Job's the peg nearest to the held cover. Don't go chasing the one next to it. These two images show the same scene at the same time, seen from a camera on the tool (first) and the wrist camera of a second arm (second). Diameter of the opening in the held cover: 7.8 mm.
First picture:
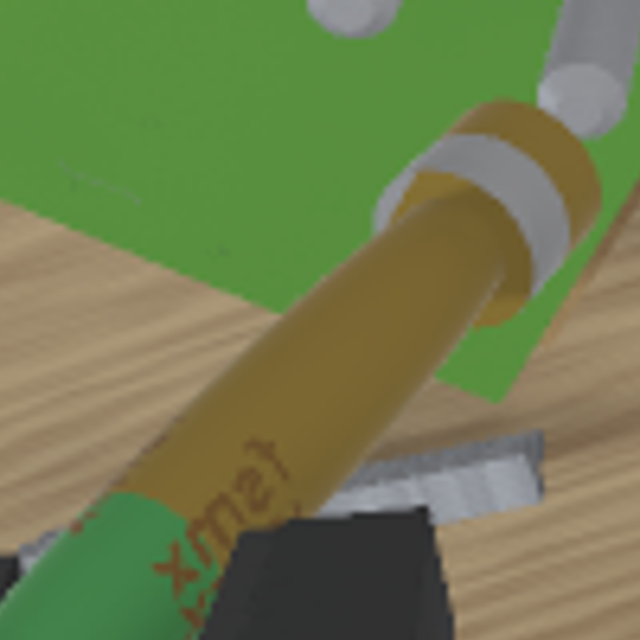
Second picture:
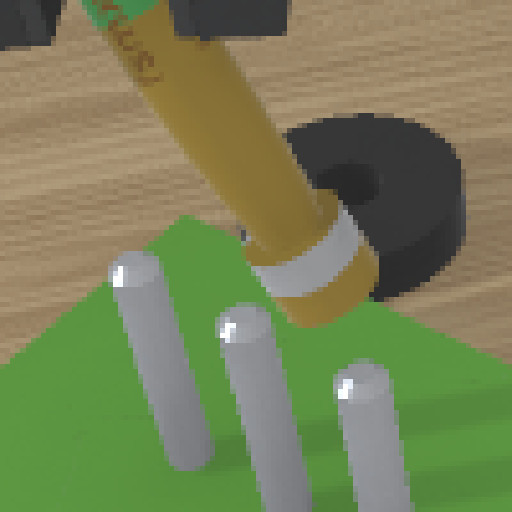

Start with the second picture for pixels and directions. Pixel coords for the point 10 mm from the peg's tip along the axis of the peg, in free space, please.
(349, 313)

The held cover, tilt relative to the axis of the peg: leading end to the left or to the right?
right

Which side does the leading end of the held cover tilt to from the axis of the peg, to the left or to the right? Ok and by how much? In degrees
right, 20 degrees

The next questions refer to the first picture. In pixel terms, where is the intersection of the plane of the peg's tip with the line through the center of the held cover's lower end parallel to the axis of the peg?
(549, 88)

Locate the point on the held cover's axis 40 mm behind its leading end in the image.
(180, 533)

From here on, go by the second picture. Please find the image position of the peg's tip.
(360, 372)

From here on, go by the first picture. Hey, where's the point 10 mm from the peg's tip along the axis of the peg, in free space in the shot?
(560, 185)

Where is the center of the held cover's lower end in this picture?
(526, 174)

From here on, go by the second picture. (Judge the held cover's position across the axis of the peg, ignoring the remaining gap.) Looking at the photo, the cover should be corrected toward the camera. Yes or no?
Yes

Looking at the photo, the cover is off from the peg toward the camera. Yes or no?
No

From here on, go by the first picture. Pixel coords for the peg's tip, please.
(578, 113)

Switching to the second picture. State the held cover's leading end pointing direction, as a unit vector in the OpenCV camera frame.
[0.43, 0.62, 0.66]

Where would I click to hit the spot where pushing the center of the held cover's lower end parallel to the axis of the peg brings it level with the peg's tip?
(346, 358)

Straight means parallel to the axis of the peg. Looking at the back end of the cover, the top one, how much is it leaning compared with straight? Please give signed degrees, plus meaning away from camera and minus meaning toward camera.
+7°

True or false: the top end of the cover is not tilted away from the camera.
False

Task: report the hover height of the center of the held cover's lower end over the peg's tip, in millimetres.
11.8 mm

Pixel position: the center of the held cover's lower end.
(333, 289)

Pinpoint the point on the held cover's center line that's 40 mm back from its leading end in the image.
(148, 18)
